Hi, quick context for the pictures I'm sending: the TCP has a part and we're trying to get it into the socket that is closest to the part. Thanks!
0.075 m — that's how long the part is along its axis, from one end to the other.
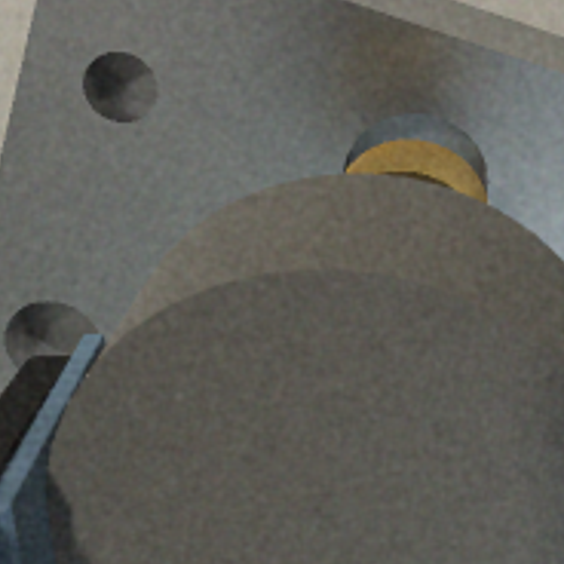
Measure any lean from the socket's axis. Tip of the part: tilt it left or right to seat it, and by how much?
Left by 3°
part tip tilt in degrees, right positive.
3
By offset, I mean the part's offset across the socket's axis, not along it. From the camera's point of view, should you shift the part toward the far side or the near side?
The far side
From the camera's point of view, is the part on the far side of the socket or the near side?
The near side
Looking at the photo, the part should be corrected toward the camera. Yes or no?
No
